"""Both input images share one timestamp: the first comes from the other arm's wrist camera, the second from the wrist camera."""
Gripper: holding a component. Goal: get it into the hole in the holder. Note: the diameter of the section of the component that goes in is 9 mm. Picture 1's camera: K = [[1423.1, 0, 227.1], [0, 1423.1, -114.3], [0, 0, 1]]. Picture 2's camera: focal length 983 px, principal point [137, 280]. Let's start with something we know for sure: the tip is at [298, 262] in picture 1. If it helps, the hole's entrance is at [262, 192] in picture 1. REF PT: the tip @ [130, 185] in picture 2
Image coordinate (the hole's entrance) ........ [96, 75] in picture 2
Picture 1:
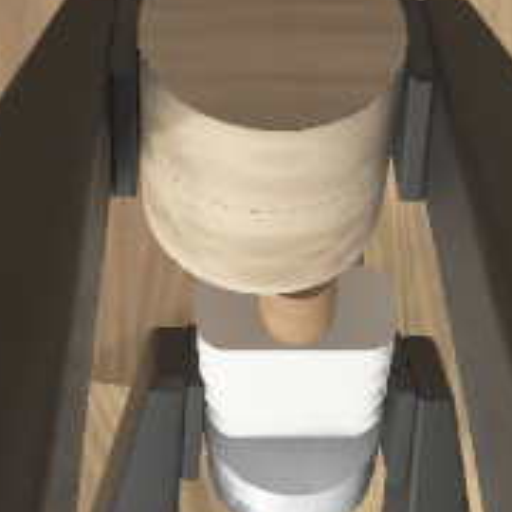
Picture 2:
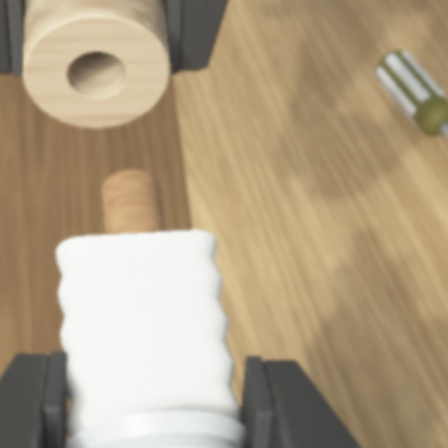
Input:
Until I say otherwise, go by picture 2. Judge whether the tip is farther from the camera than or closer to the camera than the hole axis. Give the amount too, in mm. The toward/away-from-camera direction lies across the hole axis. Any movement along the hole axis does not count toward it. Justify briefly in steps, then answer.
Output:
Picture 2: tip at [130, 185], hole at [96, 75]
Picture 1: tip at [298, 262], hole at [262, 192]
Let g be the gap along the axis, d the offset away from picture 2's camera, and s the offset to the right in picture 2
s ≈ 4.6 mm
In picture 2 it looks 16.6 mm out along the axis: 0.66 g + 0.75 d - 0.02 s = 16.6
In picture 1 it looks 7.4 mm out along the axis: 0.6 g - 0.8 d - 0.02 s = 7.4
Solving: g = 19.4 mm, d = 5.2 mm
Answer: 5.2 mm farther
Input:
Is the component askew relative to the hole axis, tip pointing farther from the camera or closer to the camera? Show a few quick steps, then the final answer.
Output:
If it were straight, the component would be seen about 47° from end-on
It's seen about 56° from end-on
Its rear end leans 56 - 47 = 9° farther from the camera, so its tip points closer to the camera
Answer: Closer
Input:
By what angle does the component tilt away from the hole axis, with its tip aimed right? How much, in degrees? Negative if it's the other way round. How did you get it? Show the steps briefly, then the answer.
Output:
Tip at [130, 185]
30 mm back along its center line: [148, 365]
If it were straight, that would be at [140, 349]
The difference has a component of 7.7 px right
At about 7.29 px/mm, that's 7.7 / 7.29 = 1.1 mm
Its rear end leans asin(1.1 / 30) = 2° that way, so its tip points left
Answer: -2
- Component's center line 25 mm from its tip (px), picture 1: [294, 351]
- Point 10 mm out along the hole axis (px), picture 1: [258, 251]
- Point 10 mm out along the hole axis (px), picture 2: [98, 118]
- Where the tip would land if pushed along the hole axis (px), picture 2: [125, 99]
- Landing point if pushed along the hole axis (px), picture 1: [308, 151]
